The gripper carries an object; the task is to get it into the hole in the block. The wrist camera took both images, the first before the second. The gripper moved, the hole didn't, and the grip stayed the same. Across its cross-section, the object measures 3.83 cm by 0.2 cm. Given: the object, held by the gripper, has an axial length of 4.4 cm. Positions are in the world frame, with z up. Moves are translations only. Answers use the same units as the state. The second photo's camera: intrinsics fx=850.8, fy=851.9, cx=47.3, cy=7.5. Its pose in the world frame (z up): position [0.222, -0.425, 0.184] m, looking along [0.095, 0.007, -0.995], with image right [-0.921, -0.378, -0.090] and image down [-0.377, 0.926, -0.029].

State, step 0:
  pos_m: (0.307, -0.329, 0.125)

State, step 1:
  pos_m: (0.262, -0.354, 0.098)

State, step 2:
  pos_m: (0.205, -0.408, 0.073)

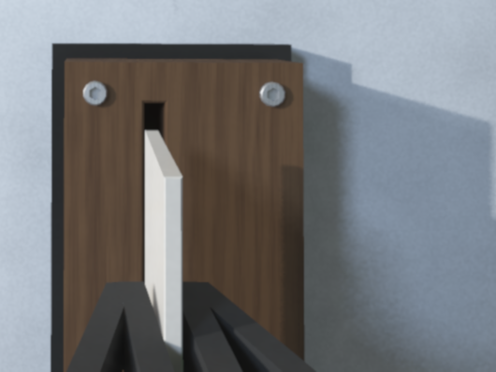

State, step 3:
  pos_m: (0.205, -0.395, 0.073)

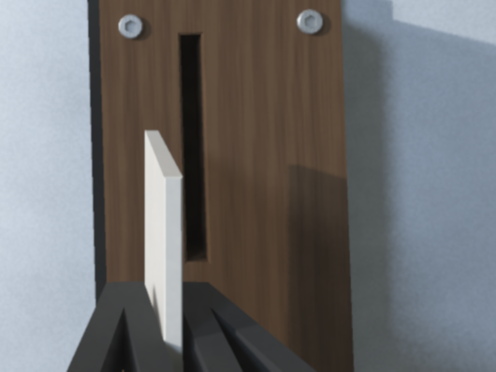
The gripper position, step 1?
(0.262, -0.354, 0.098)

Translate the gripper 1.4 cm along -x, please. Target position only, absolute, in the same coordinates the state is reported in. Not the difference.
(0.191, -0.395, 0.073)
